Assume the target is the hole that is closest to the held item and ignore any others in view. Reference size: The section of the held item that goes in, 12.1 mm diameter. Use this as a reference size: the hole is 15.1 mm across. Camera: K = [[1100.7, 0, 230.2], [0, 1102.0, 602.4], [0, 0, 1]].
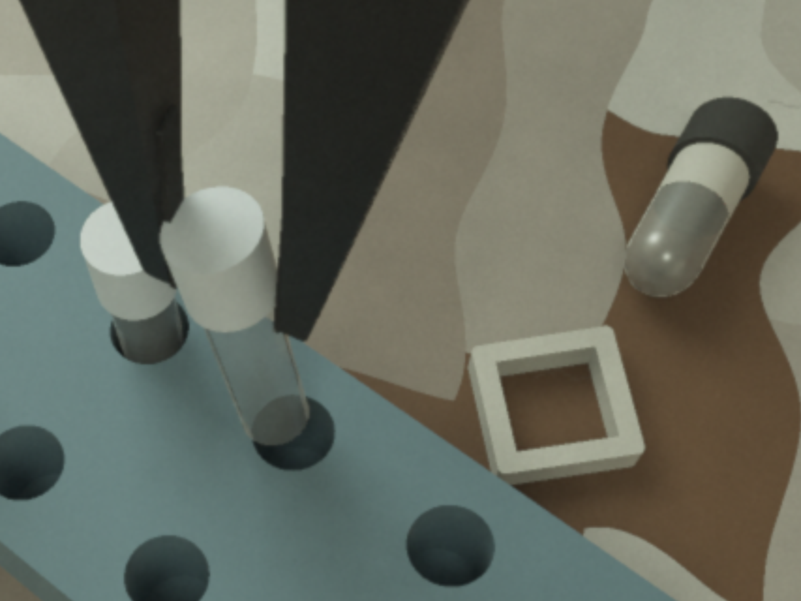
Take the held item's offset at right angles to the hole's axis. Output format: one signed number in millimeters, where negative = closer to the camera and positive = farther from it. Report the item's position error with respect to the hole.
1.6
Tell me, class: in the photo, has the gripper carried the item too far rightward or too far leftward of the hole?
It has carried it too far leftward.
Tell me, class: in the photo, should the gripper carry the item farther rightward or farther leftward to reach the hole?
It should carry it farther rightward.
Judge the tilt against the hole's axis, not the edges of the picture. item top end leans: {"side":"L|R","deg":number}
{"side":"L","deg":8}
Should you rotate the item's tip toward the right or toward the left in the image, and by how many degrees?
Toward the left, 8°
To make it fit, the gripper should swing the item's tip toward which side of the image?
Left
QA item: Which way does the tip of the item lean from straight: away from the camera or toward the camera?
The tip leans 4° toward the camera.
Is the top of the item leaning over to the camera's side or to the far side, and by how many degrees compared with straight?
To the far side, 4 degrees.
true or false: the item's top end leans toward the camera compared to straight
false
